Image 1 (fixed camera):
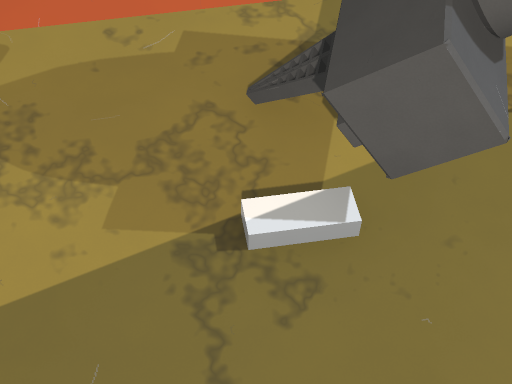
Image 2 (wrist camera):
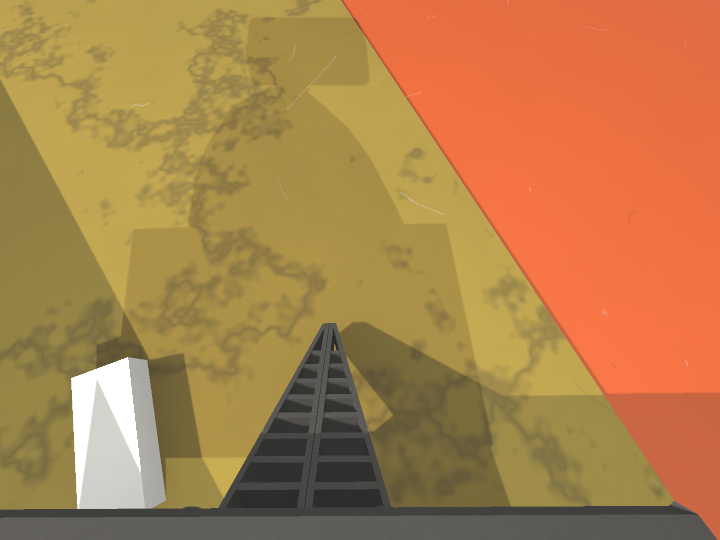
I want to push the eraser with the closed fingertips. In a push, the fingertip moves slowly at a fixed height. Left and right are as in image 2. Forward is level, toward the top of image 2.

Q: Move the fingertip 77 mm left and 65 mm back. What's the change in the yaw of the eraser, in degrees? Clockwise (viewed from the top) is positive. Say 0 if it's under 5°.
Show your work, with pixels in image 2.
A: The push goes from (330, 330) to (93, 526).
In image 2, it goes mostly left.
The center of mass is at (117, 438).
The push's line passes below the center of mass.
Pushing left, below the center of mass, turns it clockwise.
Answer: 39
